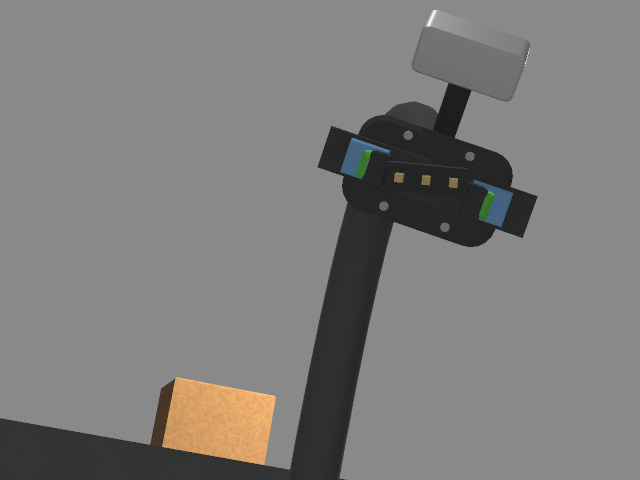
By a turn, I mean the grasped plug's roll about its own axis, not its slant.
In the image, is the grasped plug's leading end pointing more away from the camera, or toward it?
toward
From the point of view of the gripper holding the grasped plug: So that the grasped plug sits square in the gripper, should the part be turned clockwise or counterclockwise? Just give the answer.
counterclockwise
